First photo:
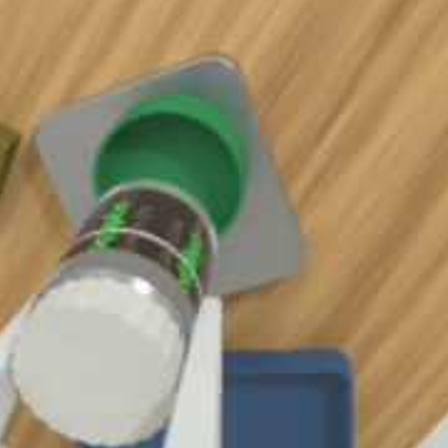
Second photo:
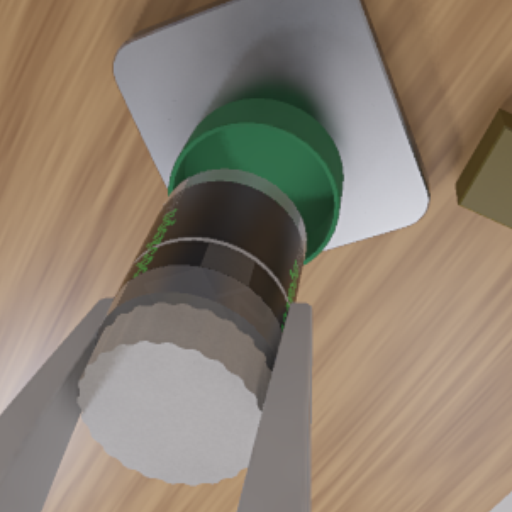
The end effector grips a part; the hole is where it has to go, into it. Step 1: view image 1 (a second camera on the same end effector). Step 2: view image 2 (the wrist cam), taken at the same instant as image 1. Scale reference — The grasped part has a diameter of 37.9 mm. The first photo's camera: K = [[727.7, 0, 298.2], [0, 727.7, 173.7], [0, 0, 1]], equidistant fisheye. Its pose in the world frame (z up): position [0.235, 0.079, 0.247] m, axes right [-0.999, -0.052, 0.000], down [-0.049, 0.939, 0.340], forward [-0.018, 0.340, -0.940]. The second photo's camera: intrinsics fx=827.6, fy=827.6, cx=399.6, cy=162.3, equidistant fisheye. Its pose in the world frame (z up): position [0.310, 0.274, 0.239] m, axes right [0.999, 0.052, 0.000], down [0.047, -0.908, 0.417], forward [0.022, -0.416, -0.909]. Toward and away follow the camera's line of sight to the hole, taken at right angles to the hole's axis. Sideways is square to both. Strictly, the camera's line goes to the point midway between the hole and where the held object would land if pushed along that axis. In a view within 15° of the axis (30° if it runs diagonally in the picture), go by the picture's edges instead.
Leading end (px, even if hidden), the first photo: (152, 238)
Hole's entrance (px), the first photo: (167, 183)
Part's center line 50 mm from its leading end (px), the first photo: (113, 330)
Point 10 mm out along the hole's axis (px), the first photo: (162, 194)
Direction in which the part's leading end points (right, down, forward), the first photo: [0.00, -0.34, 0.94]
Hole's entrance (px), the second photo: (252, 203)
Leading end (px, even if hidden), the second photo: (233, 233)
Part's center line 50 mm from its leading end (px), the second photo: (191, 354)
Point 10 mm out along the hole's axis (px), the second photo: (246, 219)
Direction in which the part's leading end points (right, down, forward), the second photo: [0.00, -0.42, 0.91]
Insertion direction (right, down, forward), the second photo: [0.00, -0.42, 0.91]
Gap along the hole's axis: 29 mm
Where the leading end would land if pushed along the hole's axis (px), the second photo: (251, 183)
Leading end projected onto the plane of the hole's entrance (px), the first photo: (168, 201)
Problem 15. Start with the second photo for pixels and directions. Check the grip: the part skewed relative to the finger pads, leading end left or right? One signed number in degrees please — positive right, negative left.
0
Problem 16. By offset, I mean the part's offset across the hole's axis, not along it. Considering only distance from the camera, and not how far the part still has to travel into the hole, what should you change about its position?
Move it farther from the camera
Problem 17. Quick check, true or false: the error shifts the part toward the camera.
True
